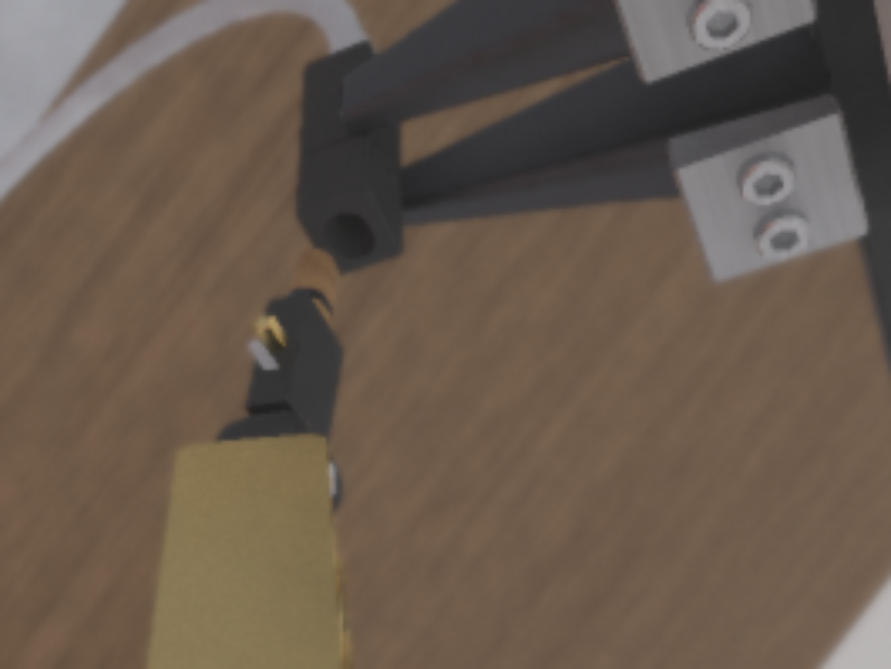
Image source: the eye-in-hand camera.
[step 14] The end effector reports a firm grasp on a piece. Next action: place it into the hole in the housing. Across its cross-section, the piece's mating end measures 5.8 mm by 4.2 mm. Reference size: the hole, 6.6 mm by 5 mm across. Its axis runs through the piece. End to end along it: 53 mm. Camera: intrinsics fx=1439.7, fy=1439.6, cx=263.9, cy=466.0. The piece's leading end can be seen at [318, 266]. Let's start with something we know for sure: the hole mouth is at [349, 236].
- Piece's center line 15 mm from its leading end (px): [297, 373]
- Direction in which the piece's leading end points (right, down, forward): [0.16, -0.82, 0.55]
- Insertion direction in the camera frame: [0.05, -0.75, 0.65]
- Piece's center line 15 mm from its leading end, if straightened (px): [314, 363]
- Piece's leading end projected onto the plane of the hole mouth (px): [319, 247]
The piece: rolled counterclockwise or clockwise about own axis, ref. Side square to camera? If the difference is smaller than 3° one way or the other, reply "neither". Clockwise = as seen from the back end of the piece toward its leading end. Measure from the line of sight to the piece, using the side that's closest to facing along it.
Counterclockwise
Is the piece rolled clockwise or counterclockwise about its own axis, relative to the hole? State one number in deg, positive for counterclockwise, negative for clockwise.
-1.3
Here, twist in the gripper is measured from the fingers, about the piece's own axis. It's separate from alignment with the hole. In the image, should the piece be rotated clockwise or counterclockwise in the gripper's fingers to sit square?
clockwise
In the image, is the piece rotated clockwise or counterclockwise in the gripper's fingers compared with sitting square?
counterclockwise
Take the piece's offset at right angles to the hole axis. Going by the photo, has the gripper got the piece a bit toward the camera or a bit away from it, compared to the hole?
A bit away from the camera, 2 mm.
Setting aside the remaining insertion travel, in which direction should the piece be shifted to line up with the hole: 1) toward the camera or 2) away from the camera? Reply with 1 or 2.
1
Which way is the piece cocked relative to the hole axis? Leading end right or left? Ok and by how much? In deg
6.5° right
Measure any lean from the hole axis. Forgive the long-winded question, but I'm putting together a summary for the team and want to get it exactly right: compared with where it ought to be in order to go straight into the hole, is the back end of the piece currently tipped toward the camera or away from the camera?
Away
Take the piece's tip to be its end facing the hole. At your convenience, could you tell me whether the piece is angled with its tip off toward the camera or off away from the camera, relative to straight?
Toward
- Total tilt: 9.4°
